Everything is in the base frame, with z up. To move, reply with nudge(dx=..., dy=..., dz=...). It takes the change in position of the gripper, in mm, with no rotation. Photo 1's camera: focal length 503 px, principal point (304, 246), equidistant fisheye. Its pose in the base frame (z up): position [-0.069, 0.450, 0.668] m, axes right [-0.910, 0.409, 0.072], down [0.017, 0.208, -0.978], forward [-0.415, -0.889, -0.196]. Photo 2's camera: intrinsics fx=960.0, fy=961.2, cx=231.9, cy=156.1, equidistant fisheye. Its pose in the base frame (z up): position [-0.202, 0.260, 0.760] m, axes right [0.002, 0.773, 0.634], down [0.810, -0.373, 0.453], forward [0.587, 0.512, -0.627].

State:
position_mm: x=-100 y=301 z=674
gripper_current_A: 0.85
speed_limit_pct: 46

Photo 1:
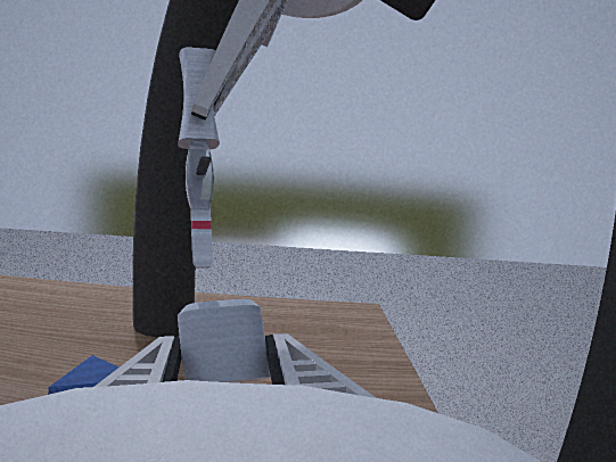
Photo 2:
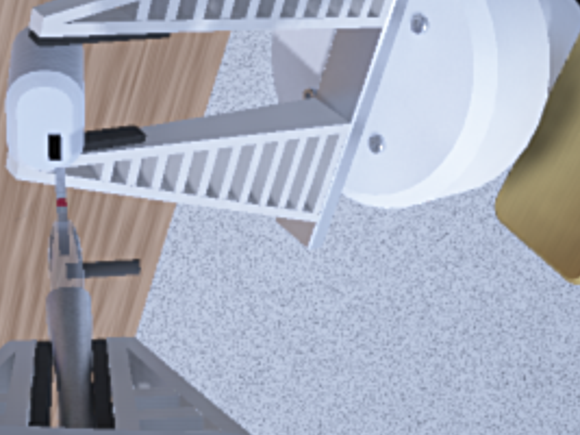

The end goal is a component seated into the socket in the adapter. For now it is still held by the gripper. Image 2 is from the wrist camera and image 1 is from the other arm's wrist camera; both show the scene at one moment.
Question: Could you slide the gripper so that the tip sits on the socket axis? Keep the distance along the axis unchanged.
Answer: nudge(dx=1, dy=-1, dz=-1)
